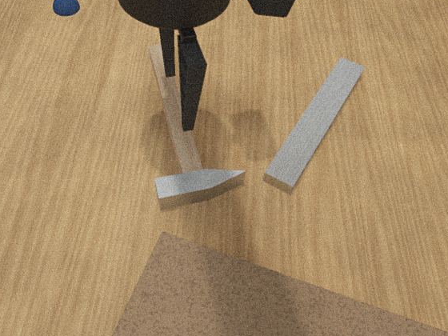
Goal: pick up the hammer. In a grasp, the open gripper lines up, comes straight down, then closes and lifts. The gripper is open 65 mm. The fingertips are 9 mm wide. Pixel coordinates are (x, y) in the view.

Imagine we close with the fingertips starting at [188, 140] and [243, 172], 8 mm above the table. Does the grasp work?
No.
